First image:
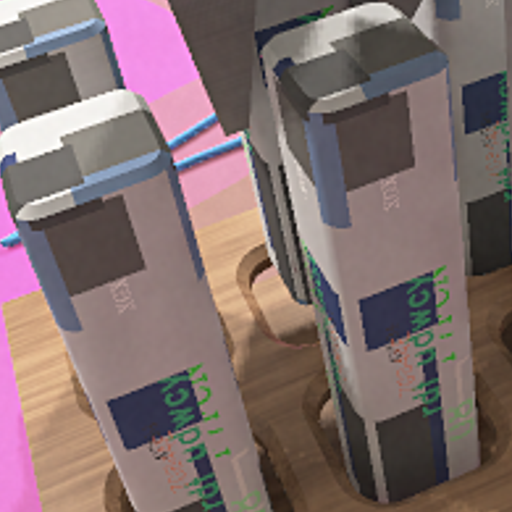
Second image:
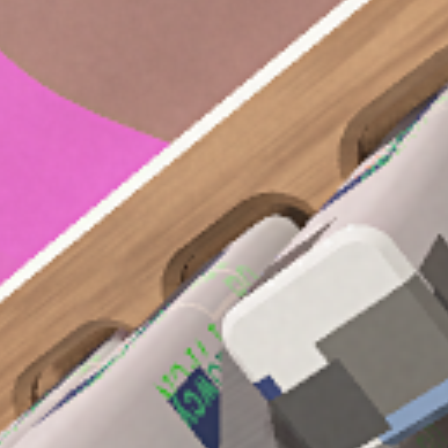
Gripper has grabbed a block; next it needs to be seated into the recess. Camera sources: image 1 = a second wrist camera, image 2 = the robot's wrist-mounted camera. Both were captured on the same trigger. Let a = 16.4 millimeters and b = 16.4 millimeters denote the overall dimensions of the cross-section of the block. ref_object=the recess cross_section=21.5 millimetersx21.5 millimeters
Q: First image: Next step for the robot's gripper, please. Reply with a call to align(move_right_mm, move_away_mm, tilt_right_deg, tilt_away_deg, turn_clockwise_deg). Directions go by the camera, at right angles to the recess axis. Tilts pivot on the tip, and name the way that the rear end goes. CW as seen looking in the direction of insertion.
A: align(-1.7, -1.6, 0, 0, 0)
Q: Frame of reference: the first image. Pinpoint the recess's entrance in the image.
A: x=320, y=278
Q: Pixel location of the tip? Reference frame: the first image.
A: x=327, y=263
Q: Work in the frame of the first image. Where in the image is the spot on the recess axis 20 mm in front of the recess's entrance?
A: x=302, y=184
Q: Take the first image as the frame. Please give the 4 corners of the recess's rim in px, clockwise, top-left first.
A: x=237, y=260, x=353, y=216, x=410, y=296, x=283, y=348
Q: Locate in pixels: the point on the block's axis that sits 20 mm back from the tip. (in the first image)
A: x=310, y=169
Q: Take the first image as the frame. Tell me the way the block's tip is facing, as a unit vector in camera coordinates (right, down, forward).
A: [0.18, 0.80, 0.57]
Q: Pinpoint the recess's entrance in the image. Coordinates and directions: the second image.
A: x=270, y=304
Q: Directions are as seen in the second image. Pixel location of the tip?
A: x=274, y=292
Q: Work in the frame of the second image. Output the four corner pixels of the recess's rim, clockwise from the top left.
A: x=158, y=283, x=282, y=189, x=388, y=325, x=259, y=410
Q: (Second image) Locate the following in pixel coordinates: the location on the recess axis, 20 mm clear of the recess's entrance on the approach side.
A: x=222, y=361
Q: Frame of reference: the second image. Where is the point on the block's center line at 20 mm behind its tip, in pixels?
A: x=226, y=348
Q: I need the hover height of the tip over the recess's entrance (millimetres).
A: 1.4
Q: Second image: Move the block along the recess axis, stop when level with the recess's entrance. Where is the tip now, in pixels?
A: x=276, y=288
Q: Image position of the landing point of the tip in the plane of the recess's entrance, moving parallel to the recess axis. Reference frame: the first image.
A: x=329, y=269
